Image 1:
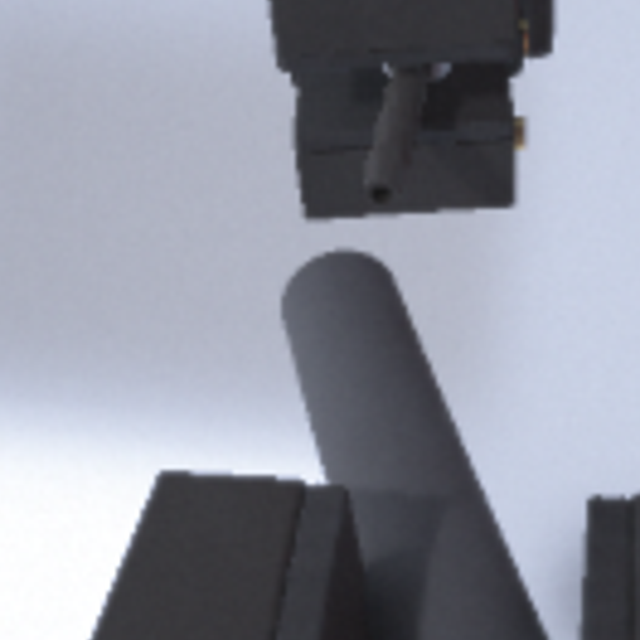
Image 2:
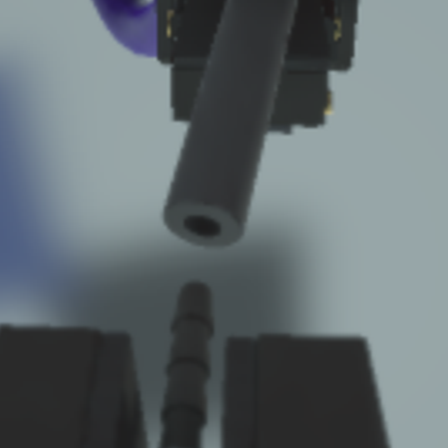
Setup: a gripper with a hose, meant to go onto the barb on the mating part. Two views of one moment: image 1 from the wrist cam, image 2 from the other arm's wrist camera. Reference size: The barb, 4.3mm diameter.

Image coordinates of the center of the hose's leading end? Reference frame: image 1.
x=339, y=300

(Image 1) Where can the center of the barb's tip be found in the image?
x=381, y=194

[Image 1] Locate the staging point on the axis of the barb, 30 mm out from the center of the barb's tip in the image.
x=323, y=452

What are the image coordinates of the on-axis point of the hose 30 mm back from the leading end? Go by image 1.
x=425, y=550

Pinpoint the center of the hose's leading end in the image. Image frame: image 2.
x=202, y=226

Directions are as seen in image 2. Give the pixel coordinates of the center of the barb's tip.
x=195, y=293

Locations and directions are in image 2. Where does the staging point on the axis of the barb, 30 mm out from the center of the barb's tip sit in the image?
x=212, y=143

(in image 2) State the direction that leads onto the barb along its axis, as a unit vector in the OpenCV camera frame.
[0.00, 0.63, -0.78]

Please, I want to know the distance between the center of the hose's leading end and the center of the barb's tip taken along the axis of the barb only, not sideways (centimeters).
1.37 cm

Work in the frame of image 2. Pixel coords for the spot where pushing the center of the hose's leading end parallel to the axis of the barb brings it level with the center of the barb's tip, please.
x=194, y=304

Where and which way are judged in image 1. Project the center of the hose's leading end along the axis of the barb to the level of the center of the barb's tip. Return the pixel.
x=364, y=196

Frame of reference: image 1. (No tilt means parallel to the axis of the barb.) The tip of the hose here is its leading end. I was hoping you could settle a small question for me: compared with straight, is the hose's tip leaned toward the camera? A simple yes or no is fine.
No

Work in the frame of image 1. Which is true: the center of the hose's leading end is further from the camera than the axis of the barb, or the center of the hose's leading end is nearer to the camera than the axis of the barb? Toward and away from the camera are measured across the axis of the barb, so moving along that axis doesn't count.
Further

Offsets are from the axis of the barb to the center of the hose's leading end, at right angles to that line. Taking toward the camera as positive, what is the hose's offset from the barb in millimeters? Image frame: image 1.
-0.6 mm

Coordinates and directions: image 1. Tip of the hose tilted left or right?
Left

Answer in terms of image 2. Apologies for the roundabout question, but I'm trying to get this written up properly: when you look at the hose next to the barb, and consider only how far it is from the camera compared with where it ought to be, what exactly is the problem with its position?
It's too far from the camera

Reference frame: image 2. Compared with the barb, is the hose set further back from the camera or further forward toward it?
Further back
